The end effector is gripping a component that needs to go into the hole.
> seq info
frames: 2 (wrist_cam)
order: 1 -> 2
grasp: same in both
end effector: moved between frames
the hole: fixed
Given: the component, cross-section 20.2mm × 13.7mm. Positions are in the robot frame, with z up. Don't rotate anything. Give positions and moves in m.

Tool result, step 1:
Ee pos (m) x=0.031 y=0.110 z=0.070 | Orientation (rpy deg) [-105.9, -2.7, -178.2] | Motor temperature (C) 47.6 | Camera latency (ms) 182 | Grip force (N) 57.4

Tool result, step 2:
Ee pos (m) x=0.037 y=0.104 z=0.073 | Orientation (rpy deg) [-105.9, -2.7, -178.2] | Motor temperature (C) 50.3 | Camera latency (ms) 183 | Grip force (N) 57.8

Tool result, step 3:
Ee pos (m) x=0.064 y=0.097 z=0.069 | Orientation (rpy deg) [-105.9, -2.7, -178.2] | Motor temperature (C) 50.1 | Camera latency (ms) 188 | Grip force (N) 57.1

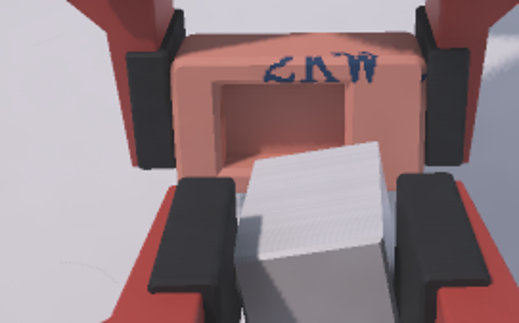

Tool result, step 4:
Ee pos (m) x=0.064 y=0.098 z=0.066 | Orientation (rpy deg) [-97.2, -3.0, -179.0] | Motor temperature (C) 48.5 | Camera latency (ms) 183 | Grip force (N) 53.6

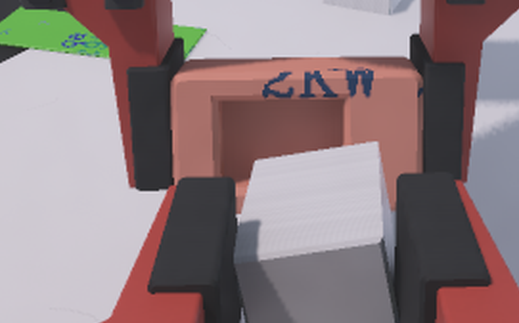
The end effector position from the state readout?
x=0.064 y=0.098 z=0.066

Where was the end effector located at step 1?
x=0.031 y=0.110 z=0.070

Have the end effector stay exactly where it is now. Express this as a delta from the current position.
x=0.000 y=0.000 z=0.000
